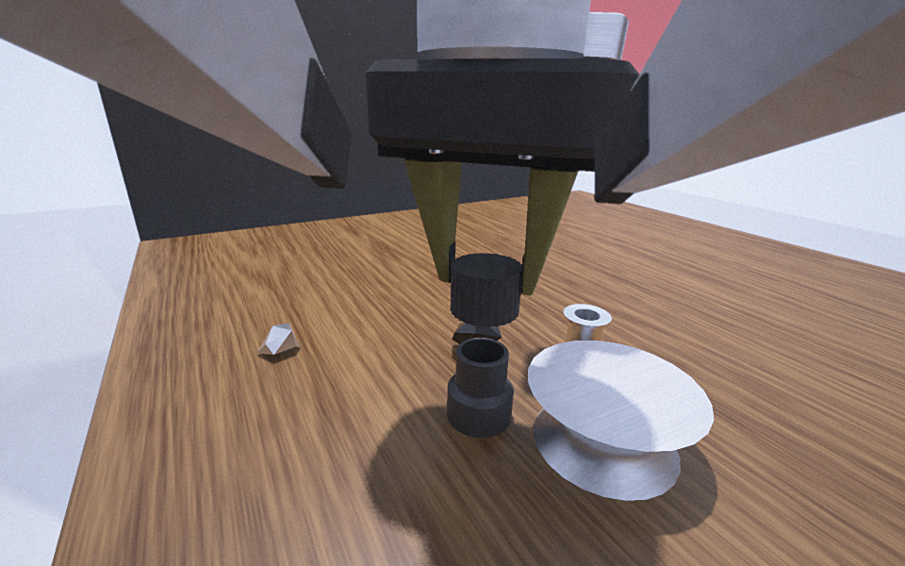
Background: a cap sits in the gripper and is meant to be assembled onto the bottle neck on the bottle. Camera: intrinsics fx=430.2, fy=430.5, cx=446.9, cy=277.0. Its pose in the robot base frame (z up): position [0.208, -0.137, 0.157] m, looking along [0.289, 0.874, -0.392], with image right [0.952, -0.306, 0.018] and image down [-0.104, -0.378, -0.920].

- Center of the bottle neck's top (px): [482, 350]
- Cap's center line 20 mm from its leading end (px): [486, 271]
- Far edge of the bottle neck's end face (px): [483, 337]
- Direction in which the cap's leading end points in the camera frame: [-0.02, 0.92, 0.39]
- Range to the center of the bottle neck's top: 21.7 cm
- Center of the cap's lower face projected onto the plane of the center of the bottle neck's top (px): [482, 350]

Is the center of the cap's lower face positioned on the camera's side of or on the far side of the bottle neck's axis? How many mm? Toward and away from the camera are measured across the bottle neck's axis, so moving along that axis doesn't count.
Far side, 0.4 mm

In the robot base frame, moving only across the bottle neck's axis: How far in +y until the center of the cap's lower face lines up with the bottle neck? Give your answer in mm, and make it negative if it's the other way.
-0.5

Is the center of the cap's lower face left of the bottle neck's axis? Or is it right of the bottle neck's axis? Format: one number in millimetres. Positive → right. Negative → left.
-0.3

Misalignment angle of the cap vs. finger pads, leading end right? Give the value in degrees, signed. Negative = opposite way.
0

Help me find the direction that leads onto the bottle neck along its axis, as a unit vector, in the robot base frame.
[0.00, 0.00, -1.00]

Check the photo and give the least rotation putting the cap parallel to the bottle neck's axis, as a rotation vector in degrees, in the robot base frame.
[0, 0, 0]

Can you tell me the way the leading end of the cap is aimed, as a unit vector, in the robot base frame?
[0.00, 0.00, -1.00]
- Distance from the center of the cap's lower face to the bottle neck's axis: 0.5 mm
